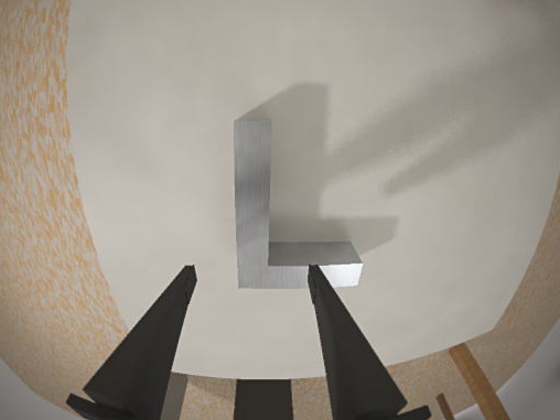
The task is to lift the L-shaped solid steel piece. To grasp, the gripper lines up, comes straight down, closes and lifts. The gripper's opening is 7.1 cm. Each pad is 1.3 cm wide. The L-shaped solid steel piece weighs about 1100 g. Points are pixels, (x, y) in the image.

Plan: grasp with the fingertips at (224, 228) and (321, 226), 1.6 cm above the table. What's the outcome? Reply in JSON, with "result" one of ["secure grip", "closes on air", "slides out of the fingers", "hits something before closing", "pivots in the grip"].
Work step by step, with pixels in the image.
Way in: clear.
The fingers overlap it by 1.7 cm from their tips.
Width at the pads: 2.1 cm
Once gripped, the pads press on it head-on.
Weight: about 1100 g
Center of mass: (276, 230), 1.7 cm horizontally from the middle of where it's gripped
The pads can hold that.
Answer: {"result": "secure grip"}
